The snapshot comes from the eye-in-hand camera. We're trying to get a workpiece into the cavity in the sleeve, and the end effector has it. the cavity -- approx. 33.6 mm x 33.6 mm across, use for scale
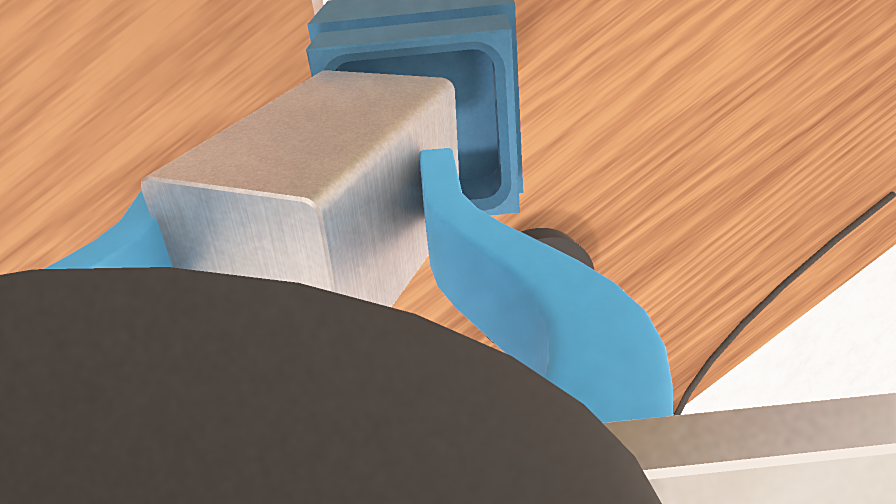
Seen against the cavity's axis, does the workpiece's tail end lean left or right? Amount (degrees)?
Left, 19°
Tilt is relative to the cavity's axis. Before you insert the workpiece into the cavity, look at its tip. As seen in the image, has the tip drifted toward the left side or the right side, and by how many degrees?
The right side, 19 degrees
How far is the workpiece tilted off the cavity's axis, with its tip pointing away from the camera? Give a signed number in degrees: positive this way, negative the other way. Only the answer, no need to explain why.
-6
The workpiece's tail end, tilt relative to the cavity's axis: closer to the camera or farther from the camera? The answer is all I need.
Farther
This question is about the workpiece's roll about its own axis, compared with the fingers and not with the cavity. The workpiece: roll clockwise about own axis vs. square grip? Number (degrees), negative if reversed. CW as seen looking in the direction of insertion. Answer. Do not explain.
0
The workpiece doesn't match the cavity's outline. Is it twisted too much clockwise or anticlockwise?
clockwise
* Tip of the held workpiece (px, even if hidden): (390, 144)
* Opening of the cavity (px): (420, 137)
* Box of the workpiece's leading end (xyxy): [318, 71, 459, 214]
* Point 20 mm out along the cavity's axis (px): (415, 176)
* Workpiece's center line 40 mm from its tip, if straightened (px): (369, 243)
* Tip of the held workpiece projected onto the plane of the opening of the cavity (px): (392, 134)
